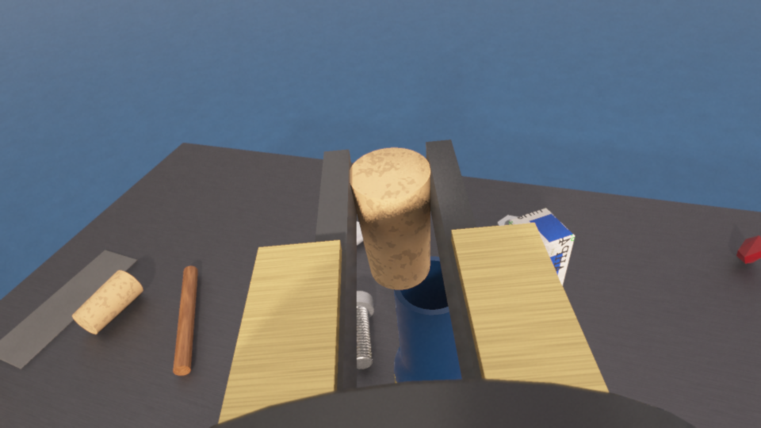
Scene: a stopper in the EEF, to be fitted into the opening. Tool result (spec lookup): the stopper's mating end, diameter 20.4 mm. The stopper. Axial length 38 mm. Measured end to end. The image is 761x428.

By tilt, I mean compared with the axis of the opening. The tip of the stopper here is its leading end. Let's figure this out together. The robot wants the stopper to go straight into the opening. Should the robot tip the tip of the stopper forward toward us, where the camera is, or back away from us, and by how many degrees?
Forward toward us, 2.4 degrees.
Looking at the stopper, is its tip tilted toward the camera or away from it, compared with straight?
away
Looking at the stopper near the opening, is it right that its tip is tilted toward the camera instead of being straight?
No
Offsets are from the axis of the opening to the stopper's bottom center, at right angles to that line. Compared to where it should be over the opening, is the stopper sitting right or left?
left
